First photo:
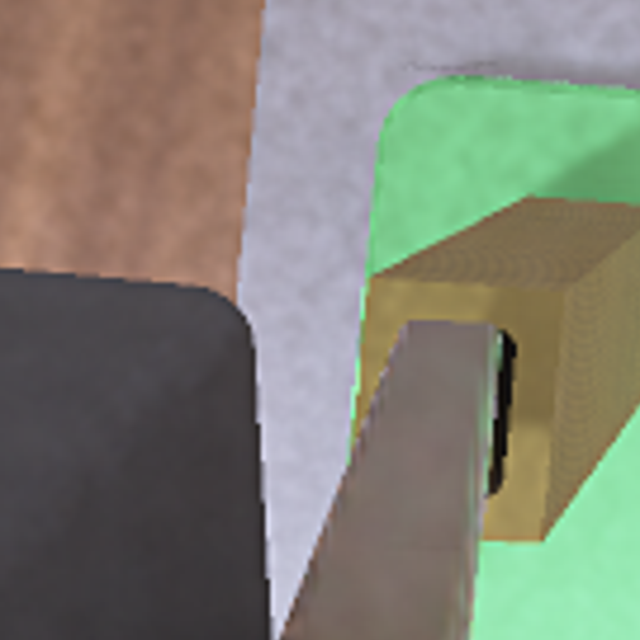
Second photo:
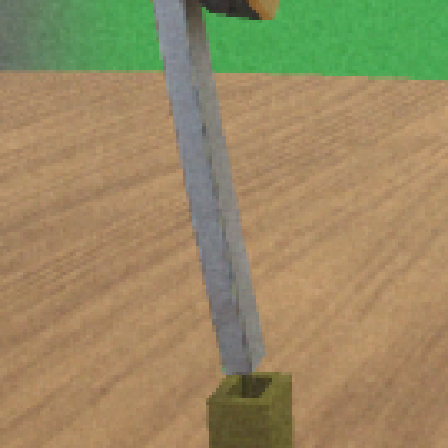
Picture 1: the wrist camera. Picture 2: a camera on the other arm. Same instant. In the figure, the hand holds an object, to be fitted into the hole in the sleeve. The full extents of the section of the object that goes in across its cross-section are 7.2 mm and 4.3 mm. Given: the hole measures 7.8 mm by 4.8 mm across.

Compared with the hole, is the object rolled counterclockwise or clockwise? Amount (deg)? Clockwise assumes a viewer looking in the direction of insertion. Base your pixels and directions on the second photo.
0.0°
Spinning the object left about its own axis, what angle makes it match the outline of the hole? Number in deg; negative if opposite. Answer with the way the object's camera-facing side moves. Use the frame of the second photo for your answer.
0.0
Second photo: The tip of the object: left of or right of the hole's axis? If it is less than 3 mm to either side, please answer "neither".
neither
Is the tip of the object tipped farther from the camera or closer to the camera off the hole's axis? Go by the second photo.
closer
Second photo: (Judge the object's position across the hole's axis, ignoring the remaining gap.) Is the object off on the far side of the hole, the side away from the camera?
No
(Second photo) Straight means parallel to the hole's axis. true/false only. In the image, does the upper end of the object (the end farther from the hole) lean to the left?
true
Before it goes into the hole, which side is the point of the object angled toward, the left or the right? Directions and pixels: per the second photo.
It's angled toward the right.
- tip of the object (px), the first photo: (444, 402)
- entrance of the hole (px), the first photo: (455, 411)
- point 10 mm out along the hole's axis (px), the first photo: (406, 454)
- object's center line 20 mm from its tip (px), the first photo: (421, 501)
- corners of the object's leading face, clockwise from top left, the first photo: (400, 317), (503, 322), (487, 485), (384, 482)
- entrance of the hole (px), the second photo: (249, 386)
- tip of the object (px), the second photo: (245, 365)
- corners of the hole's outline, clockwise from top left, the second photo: (241, 375), (274, 377), (259, 399), (224, 396)
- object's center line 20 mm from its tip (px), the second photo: (216, 221)
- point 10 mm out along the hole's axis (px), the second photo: (246, 316)
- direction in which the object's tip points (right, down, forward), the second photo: [0.14, 0.94, 0.30]
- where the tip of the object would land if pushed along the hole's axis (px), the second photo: (246, 389)
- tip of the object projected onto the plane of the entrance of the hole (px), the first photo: (459, 389)
